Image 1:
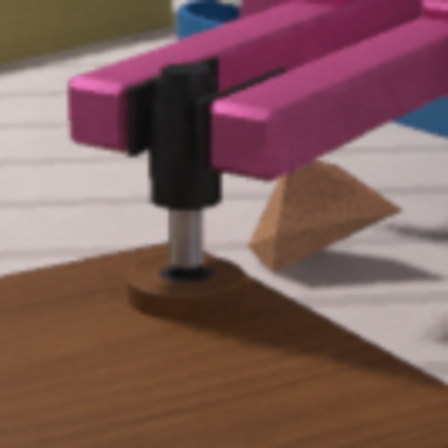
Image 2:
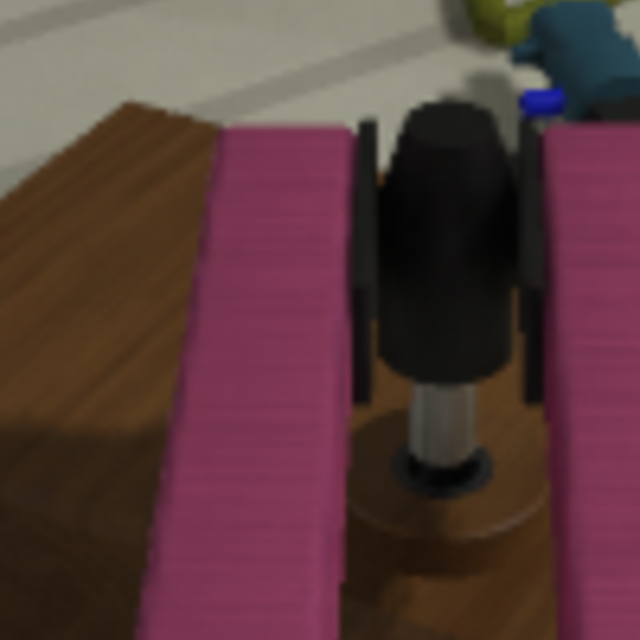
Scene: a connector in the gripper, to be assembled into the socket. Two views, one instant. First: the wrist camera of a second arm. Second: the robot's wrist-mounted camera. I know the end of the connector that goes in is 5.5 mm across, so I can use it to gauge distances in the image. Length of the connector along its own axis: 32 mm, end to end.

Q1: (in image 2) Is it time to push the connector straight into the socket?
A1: Yes. It's lined up and straight, so push it straight in.
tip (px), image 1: (186, 265)
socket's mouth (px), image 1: (186, 273)
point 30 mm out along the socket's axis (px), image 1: (185, 90)
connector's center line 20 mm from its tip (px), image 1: (185, 144)
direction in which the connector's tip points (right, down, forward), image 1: [0.01, 0.95, 0.31]
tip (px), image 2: (442, 454)
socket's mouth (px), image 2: (442, 466)
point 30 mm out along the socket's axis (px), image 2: (449, 160)
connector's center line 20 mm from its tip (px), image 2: (447, 253)
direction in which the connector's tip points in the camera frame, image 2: [-0.02, 0.89, 0.46]
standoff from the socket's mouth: 1 mm
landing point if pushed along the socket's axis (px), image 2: (442, 466)
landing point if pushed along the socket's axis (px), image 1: (186, 273)
